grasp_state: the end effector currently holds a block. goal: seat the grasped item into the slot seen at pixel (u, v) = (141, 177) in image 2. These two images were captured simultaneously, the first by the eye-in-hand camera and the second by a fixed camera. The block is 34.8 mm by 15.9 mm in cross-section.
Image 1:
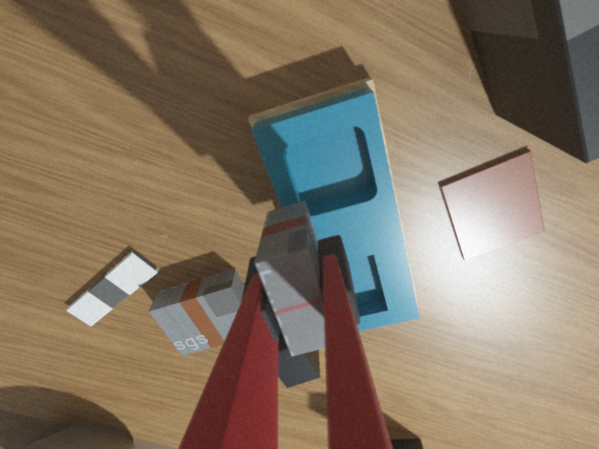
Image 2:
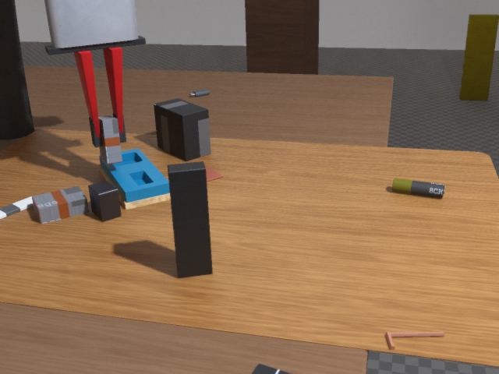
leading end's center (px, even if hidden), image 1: [299, 243]
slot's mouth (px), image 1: [364, 287]
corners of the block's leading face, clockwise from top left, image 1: [268, 212], [304, 201], [327, 273], [294, 282]
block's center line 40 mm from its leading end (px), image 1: [298, 293]
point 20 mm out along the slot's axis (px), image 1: [370, 317]
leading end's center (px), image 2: [111, 160]
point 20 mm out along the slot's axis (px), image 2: [139, 160]
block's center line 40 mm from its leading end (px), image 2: [107, 124]
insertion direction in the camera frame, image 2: [0.03, 0.92, 0.40]
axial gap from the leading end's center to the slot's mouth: 10.2 mm
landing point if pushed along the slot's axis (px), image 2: [112, 169]
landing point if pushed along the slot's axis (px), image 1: [299, 231]

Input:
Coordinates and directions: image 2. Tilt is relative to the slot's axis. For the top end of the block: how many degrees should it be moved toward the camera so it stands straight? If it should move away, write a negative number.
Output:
+10°

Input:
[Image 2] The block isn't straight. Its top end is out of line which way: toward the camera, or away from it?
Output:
away

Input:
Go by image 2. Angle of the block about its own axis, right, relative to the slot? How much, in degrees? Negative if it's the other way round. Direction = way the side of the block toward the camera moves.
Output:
0

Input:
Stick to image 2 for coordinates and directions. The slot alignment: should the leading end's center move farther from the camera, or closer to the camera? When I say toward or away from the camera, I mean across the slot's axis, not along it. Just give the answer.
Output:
closer

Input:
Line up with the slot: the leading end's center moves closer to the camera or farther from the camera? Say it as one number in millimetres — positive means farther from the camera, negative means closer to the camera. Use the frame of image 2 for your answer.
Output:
-34.4

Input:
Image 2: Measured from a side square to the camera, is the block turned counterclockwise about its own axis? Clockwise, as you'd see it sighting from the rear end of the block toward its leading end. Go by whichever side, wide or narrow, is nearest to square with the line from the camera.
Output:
yes

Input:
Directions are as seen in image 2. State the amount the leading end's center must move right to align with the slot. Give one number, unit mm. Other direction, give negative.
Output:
28.7

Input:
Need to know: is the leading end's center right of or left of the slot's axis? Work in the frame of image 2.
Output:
left
